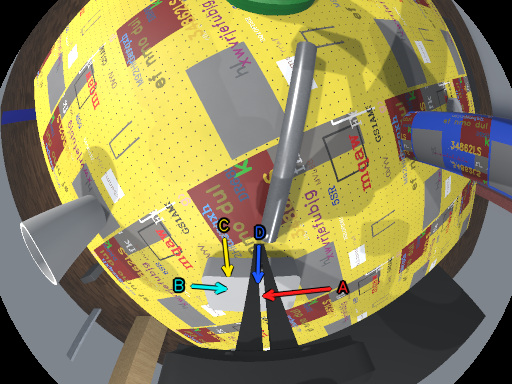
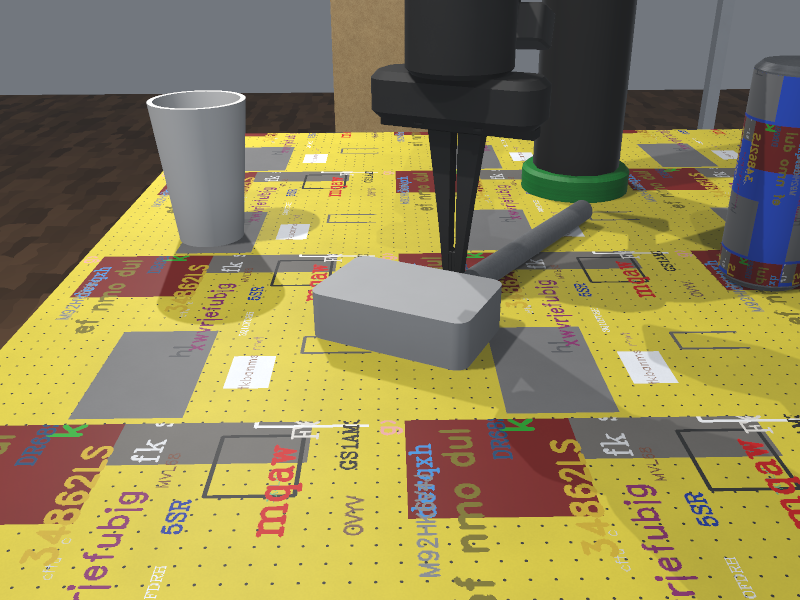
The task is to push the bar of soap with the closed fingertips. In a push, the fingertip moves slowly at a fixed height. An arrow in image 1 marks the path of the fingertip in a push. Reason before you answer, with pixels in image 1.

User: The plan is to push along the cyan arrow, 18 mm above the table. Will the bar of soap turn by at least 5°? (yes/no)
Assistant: Center of mass: (251, 286)
Path: (192, 286) to (224, 288)
Looking along the push, its line passes 1 mm left of the center of mass.
That leaves almost no lever to turn it.
Answer: no
